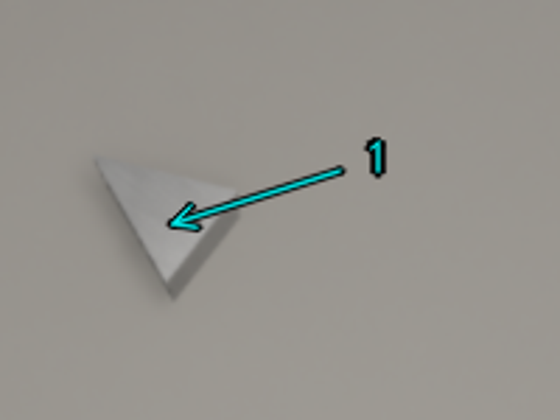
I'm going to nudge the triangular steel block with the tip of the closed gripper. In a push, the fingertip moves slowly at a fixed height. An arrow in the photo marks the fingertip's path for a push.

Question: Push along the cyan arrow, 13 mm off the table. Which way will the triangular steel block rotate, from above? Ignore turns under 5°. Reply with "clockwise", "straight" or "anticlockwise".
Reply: clockwise
